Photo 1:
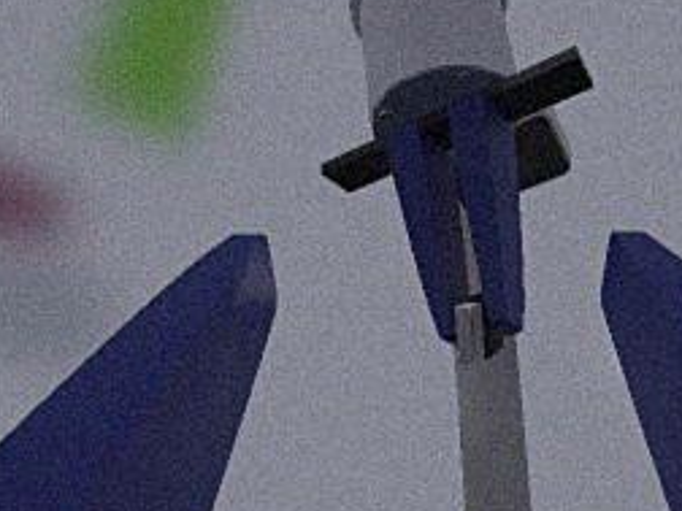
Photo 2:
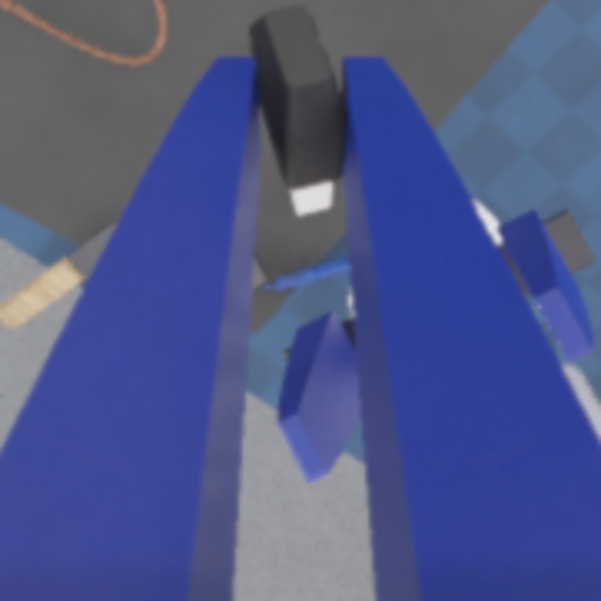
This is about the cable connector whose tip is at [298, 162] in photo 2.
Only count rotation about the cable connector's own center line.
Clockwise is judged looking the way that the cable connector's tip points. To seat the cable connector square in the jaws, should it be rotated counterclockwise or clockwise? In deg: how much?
16° clockwise
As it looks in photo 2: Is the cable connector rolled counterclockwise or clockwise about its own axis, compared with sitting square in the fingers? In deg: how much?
16° counterclockwise
